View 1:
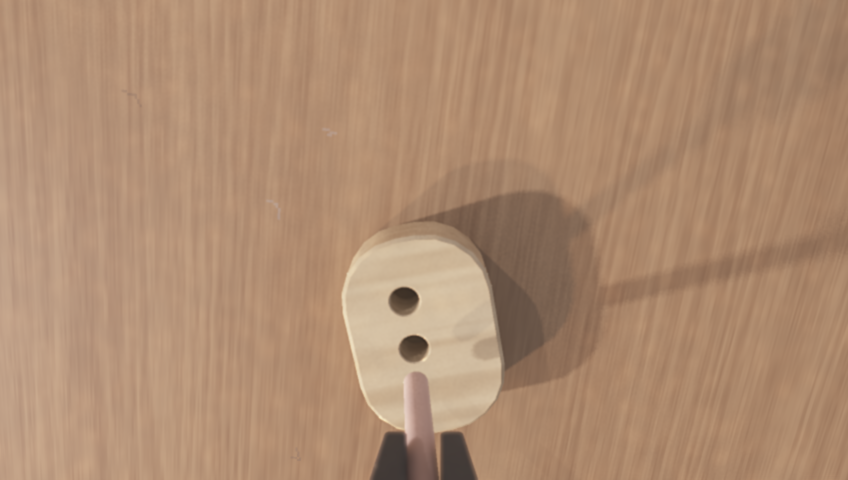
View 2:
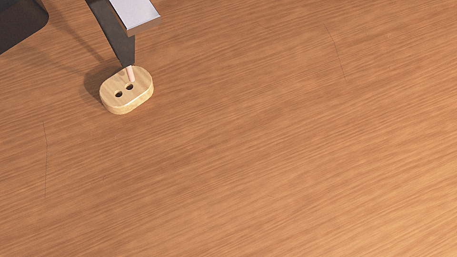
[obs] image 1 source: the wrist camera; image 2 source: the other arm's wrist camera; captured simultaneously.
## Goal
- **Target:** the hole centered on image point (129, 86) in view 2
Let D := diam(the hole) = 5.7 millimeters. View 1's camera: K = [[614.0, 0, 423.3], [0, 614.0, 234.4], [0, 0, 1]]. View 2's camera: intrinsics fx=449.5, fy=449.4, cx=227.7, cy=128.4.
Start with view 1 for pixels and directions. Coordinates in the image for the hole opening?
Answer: (414, 349)

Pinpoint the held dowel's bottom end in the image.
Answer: (415, 381)

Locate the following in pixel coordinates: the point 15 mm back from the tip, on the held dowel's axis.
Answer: (419, 428)

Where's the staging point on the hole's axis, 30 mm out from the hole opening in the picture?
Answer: (411, 443)

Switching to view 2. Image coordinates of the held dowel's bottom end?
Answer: (132, 79)

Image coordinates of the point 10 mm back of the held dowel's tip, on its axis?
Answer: (129, 71)

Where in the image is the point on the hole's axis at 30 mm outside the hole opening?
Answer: (122, 62)

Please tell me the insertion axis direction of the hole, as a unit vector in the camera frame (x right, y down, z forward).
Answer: [-0.05, 0.45, 0.89]

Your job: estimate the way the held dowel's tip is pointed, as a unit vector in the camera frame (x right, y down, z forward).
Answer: [-0.02, 0.49, 0.87]

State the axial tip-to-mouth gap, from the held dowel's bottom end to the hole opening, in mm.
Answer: 6.0

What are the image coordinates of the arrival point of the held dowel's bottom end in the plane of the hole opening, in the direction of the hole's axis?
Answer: (133, 84)

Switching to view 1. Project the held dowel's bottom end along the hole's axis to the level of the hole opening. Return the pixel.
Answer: (416, 365)

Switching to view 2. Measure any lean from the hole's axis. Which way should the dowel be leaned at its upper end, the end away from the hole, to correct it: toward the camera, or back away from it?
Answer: Toward the camera

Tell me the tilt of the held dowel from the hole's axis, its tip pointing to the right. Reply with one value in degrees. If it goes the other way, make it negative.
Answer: 1

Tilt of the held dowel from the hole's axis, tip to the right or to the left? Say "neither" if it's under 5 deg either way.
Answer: neither

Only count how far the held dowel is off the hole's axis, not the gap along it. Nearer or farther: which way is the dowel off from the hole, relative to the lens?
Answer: Farther

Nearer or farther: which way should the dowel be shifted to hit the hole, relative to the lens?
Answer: Nearer
